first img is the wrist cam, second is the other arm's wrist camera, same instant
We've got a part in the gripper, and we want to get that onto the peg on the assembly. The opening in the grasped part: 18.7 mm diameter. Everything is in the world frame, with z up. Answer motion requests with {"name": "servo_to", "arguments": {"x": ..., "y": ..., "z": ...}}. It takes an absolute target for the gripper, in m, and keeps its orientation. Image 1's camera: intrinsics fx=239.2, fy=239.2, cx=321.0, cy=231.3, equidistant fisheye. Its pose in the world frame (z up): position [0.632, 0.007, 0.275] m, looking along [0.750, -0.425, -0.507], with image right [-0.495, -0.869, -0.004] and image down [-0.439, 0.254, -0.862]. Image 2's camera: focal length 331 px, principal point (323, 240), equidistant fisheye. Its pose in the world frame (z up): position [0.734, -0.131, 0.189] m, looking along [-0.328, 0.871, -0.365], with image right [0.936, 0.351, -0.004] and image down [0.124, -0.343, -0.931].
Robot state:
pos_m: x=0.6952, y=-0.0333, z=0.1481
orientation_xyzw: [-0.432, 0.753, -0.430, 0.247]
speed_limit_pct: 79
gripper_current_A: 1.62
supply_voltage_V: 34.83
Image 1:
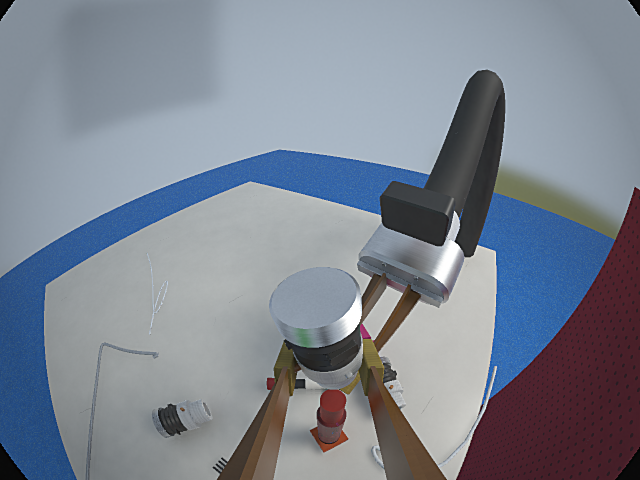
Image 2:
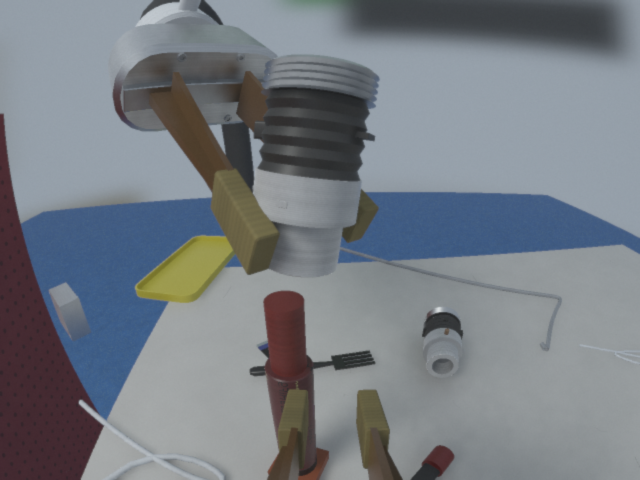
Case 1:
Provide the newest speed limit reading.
79%

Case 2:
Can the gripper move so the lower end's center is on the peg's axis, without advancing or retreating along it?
{"name": "servo_to", "arguments": {"x": 0.6844, "y": -0.0264, "z": 0.1481}}

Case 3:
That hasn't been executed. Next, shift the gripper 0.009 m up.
{"name": "servo_to", "arguments": {"x": 0.6952, "y": -0.0333, "z": 0.1571}}
